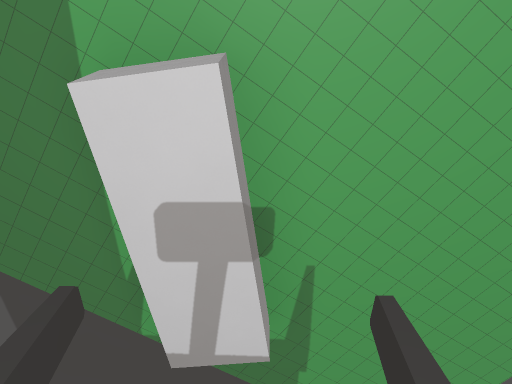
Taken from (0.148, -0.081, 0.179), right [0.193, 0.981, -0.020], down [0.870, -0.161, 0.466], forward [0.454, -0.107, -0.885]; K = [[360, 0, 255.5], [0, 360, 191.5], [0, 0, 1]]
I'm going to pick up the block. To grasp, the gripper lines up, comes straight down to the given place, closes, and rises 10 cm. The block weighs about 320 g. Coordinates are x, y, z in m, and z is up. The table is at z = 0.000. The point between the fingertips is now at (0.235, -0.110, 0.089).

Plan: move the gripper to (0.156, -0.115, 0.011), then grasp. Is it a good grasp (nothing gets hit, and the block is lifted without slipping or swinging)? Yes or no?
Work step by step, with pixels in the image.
Open fingertips: (76, 37) and (305, 42)
Their height above the table: 0.011 m
Way in: clear.
The fingers overlap it by 0.021 m from their tips.
They meet a corner or a slope.
That's too steep for friction to hold.
Answer: No

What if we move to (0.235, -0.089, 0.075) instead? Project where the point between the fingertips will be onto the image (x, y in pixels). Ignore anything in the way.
(287, 267)
